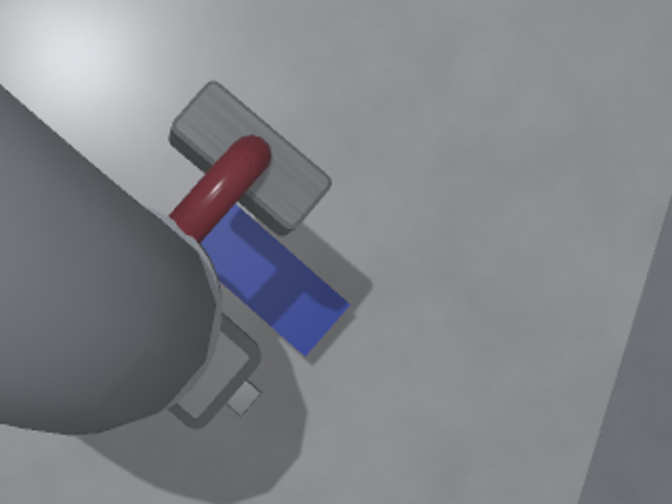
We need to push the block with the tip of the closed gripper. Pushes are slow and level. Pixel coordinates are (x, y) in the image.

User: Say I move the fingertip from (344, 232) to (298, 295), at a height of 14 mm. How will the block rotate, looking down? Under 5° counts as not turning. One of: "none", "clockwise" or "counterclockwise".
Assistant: clockwise
